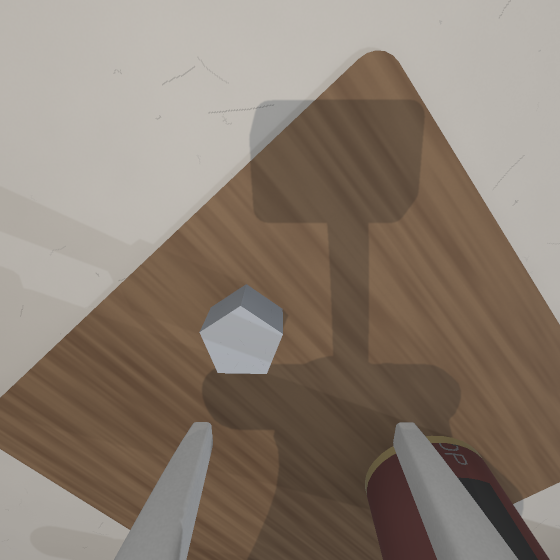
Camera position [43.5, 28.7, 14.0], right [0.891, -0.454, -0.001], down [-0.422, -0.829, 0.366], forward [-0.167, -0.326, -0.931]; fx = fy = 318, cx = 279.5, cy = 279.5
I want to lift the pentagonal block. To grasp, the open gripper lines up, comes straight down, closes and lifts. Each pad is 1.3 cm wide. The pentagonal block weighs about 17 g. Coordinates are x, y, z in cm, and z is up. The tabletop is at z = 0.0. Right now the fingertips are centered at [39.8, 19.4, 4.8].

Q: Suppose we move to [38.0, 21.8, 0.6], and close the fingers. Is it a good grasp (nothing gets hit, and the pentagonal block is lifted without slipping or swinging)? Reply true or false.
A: true
